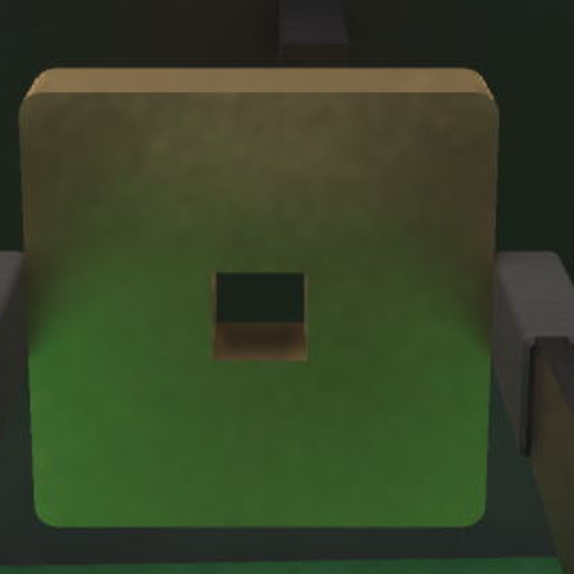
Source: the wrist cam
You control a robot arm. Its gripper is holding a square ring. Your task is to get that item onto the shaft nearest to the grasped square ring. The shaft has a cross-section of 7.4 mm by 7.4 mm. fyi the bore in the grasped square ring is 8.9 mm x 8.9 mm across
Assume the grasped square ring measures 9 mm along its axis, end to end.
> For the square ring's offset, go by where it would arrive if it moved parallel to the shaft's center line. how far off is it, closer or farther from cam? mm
farther, 12.0 mm
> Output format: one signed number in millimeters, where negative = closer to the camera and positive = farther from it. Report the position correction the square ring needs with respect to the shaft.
-12.0
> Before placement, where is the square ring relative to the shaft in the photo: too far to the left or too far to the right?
It's too far to the left.
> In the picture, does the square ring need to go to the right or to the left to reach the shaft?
It needs to go to the right.
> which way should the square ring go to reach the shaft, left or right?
right
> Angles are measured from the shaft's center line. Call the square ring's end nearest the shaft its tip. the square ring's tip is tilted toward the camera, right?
no
